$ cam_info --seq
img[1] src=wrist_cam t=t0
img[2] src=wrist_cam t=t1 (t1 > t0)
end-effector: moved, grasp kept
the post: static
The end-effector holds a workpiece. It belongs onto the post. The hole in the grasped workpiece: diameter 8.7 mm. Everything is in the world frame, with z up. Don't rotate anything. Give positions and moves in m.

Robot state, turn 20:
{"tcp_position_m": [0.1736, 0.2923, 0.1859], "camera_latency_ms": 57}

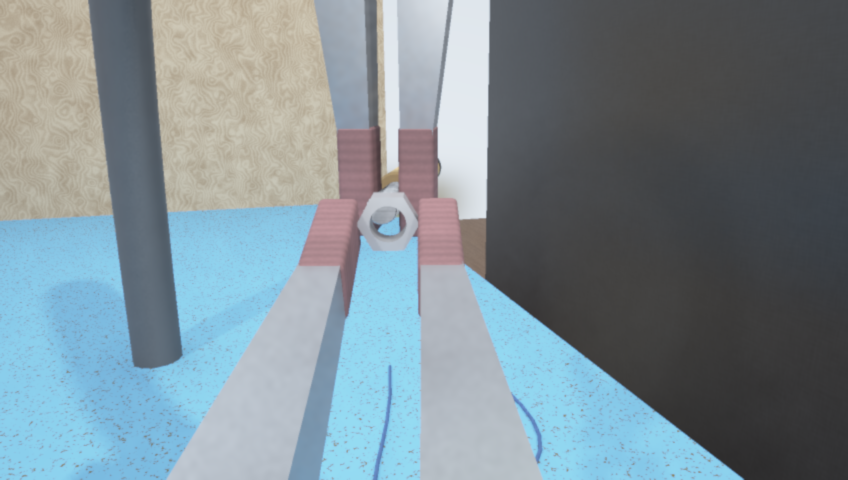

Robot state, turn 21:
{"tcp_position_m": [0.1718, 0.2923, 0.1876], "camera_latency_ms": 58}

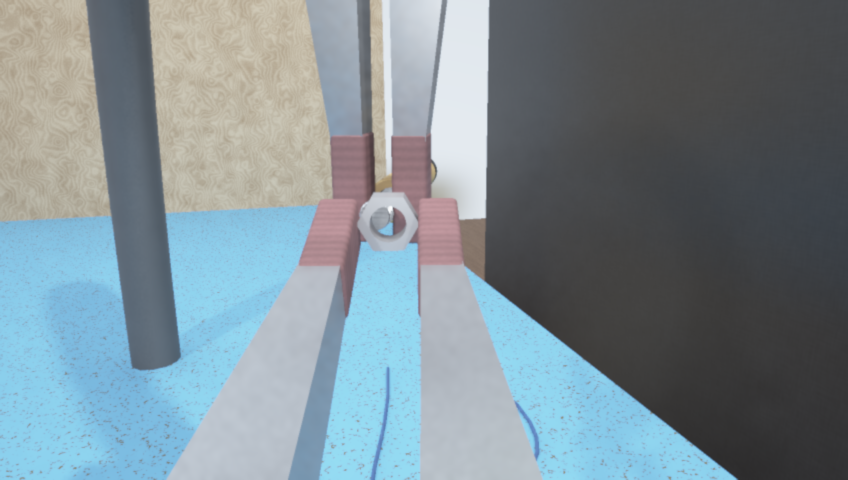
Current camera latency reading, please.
58 ms
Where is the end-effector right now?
[0.1718, 0.2923, 0.1876]
